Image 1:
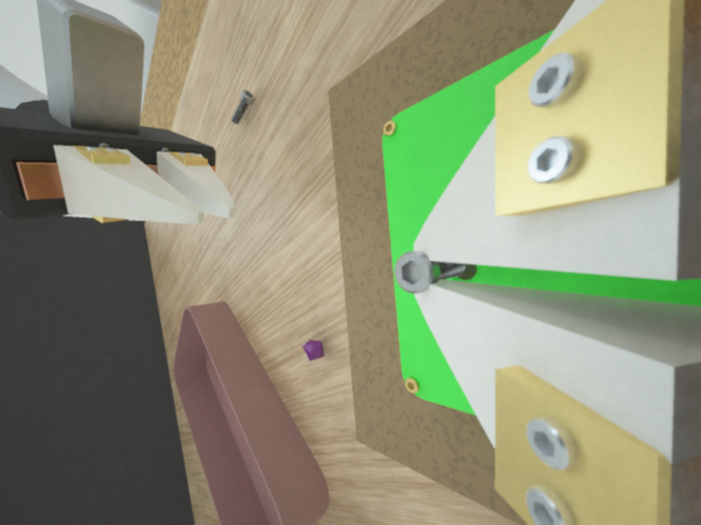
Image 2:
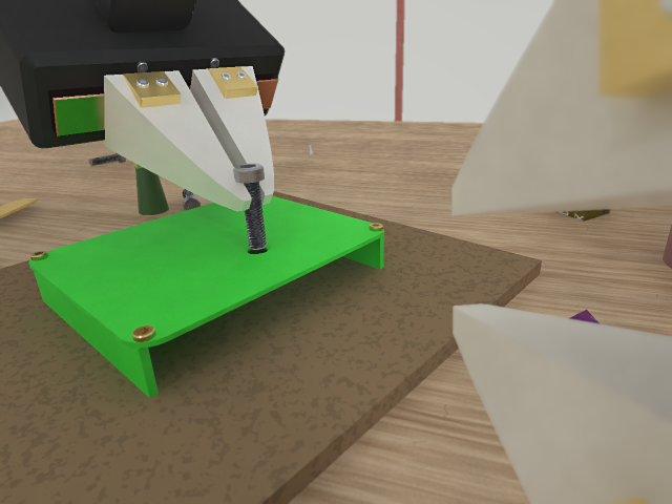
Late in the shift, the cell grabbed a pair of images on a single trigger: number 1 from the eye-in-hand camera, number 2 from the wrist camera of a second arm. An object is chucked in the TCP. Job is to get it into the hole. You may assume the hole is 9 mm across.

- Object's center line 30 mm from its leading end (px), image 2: (249, 179)
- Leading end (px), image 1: (455, 266)
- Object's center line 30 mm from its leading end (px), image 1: (420, 271)
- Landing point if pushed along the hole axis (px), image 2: (258, 250)
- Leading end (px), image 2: (257, 246)
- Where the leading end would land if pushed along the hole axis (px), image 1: (457, 266)
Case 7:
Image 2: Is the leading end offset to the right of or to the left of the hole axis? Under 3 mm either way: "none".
none
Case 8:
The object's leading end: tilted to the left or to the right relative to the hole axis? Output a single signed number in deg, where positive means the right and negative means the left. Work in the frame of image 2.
1
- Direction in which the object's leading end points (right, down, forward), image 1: [0.66, -0.04, 0.75]
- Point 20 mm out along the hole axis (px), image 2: (252, 205)
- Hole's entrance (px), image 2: (257, 248)
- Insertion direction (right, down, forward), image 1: [0.68, -0.04, 0.74]
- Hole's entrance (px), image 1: (463, 269)
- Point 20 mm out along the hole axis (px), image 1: (442, 272)
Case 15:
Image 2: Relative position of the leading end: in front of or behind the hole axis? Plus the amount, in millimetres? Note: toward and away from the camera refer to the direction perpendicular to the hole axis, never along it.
In front, 2.7 mm
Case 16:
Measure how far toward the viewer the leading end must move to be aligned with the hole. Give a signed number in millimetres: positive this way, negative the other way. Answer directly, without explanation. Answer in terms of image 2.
-2.7
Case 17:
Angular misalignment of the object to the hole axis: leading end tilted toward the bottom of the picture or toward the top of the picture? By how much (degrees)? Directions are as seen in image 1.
0°
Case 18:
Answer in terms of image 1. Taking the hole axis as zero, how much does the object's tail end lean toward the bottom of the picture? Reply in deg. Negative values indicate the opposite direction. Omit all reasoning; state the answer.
0
